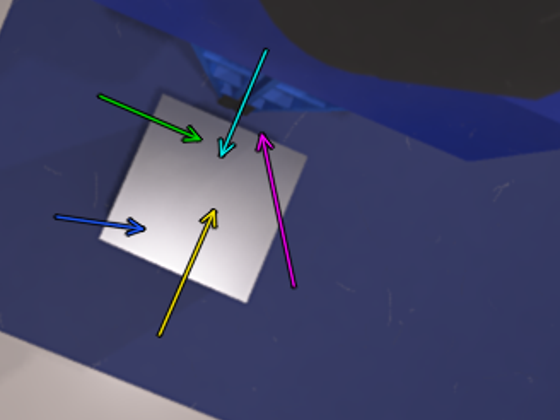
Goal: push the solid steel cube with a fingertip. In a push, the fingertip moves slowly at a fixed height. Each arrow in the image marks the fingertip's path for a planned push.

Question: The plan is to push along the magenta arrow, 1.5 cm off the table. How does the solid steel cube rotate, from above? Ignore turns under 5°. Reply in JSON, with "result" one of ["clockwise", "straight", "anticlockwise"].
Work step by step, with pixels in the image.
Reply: The push goes from (294, 286) to (262, 135).
In the image, it goes mostly up.
The center of mass is at (197, 198).
The push's line passes right of the center of mass.
Pushing up, right of the center of mass, turns it counterclockwise.
Answer: {"result": "anticlockwise"}
